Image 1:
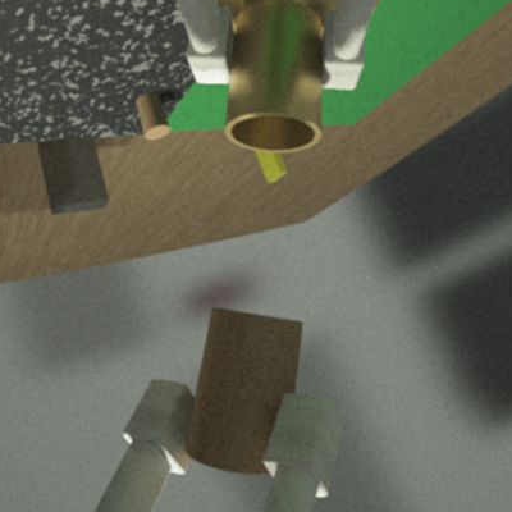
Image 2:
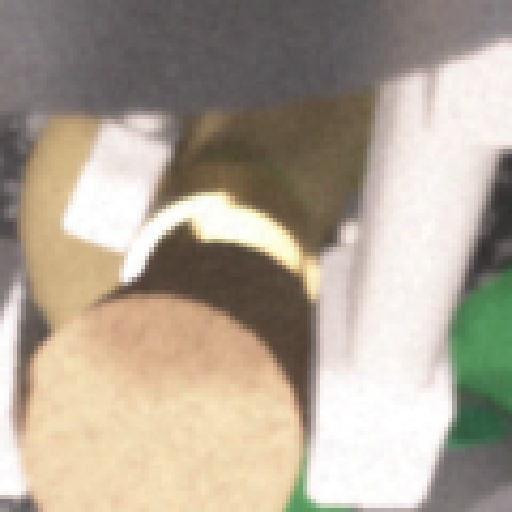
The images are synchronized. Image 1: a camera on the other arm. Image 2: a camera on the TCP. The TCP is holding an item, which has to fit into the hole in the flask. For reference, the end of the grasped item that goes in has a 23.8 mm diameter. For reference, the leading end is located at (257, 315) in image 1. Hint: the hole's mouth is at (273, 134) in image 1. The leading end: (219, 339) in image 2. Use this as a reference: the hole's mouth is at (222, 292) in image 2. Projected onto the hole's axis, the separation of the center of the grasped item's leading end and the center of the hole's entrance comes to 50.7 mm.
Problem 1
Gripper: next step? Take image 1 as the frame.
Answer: Tilt the item's rear end 7 degrees right and 3 degrees to the near side, pivoting on its leading end. Shift the item 0.21 cm right and 0.51 cm to the far side. Then slide it straight in.
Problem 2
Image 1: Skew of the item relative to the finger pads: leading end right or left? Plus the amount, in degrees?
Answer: Right, 8 degrees
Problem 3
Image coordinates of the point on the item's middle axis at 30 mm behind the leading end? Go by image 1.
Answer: (239, 430)
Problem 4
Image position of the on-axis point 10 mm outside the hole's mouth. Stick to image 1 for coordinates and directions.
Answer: (271, 167)
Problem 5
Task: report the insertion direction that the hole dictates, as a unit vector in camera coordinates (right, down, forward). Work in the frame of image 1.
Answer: [0.02, -0.93, 0.37]
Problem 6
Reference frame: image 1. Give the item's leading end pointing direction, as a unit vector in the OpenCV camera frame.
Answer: [0.14, -0.93, 0.33]
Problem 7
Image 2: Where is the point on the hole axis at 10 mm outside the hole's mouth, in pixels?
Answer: (221, 307)
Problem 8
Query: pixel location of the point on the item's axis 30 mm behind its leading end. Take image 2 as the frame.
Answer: (170, 415)
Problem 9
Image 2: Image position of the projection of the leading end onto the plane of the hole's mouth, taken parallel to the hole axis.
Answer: (224, 253)
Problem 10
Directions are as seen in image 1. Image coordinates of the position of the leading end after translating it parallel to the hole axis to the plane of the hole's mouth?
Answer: (265, 126)
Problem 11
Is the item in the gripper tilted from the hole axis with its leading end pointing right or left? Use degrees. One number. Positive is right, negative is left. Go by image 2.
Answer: 8
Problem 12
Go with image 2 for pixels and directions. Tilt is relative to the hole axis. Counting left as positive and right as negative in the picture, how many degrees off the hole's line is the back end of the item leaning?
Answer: 8°
